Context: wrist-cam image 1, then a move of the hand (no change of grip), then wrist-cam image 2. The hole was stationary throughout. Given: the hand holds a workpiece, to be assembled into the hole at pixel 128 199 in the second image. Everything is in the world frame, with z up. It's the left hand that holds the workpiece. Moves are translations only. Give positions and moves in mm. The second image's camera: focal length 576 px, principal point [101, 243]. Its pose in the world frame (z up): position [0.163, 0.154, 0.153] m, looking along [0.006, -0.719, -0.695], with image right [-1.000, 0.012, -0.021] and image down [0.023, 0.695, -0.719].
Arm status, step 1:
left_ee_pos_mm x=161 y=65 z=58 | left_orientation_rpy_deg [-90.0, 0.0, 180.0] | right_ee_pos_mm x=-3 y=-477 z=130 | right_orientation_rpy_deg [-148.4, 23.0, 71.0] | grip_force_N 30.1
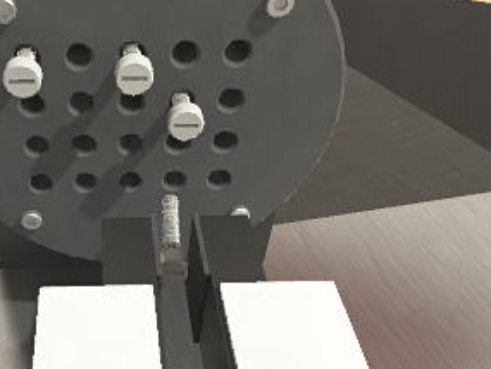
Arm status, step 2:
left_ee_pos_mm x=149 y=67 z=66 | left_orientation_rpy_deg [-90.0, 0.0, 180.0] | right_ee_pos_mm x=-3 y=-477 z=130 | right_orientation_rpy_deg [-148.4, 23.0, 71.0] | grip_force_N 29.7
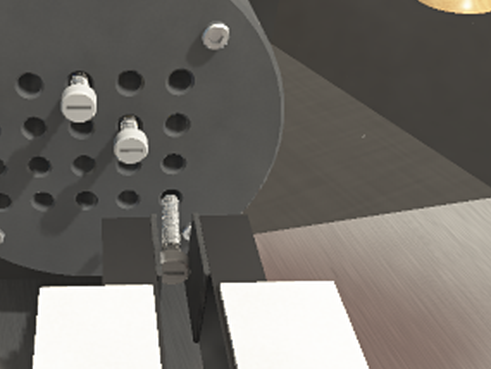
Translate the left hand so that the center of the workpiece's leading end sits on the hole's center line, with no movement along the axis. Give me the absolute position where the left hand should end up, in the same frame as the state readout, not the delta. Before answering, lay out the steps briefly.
Now at x=149 y=67 z=66
Move by x=10 y=0 z=-7
x: 149 + 10 = 159
y: 67 + 0 = 67
z: 66 - 7 = 59
=> x=159 y=67 z=59
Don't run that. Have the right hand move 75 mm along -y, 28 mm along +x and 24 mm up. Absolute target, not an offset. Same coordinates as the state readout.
x=25 y=-552 z=154
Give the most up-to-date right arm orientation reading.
[-148.4, 23.0, 71.0]
